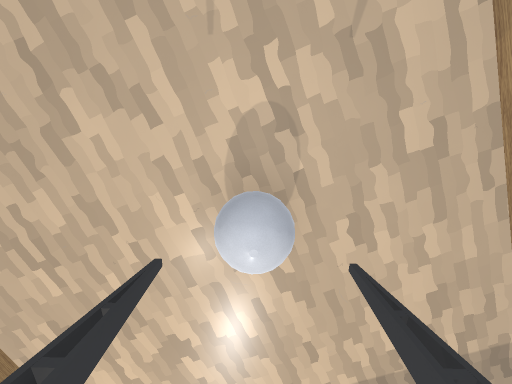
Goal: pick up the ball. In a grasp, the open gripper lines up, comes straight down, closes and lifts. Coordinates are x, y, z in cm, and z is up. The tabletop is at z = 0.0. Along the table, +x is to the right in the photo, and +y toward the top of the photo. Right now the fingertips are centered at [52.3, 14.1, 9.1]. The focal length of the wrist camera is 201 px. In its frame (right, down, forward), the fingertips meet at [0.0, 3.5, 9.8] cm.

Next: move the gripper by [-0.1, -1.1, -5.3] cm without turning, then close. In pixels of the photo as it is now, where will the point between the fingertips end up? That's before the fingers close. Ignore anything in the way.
[255, 233]

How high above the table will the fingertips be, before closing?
3.7 cm

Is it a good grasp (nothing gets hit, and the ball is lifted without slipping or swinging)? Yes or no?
Yes

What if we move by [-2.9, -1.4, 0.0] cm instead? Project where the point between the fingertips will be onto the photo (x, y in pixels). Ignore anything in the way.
[197, 288]

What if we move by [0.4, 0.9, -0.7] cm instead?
[264, 241]

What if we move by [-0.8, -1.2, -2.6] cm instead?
[243, 255]

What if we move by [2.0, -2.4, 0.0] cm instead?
[293, 304]

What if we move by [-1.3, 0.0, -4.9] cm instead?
[238, 222]

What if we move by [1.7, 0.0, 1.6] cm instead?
[296, 289]

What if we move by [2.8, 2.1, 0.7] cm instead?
[321, 232]
